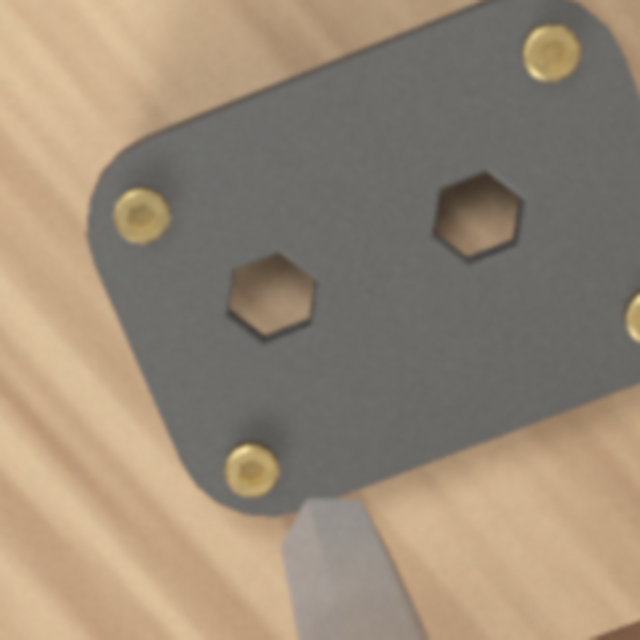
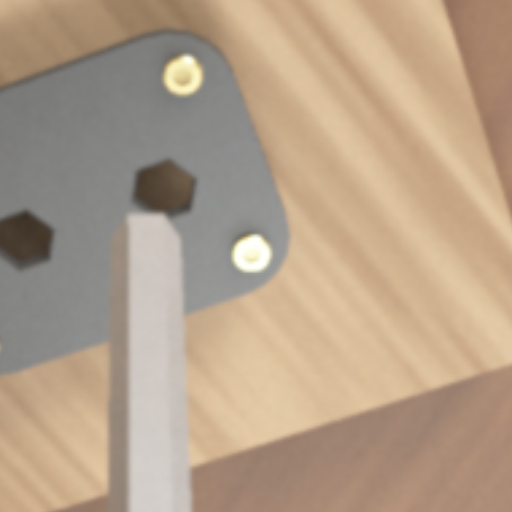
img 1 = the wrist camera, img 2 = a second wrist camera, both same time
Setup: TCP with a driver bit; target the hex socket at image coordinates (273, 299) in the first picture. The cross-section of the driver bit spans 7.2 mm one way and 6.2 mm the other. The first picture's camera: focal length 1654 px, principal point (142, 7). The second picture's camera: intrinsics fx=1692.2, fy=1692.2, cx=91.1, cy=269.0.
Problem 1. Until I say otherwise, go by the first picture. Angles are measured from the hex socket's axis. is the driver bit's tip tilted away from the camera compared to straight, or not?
yes

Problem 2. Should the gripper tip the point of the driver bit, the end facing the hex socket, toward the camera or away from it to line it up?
Toward the camera

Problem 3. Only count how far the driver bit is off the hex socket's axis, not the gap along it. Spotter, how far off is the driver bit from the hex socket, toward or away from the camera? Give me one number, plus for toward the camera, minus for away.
-7 mm

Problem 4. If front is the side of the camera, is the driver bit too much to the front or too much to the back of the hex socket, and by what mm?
Too much to the back, 7 mm.

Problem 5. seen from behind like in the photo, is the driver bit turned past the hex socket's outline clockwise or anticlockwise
clockwise

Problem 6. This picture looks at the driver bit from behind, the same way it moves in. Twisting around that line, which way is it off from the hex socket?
Clockwise.

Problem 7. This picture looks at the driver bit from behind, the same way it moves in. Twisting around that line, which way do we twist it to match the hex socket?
Counterclockwise.

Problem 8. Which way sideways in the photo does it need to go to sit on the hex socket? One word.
left
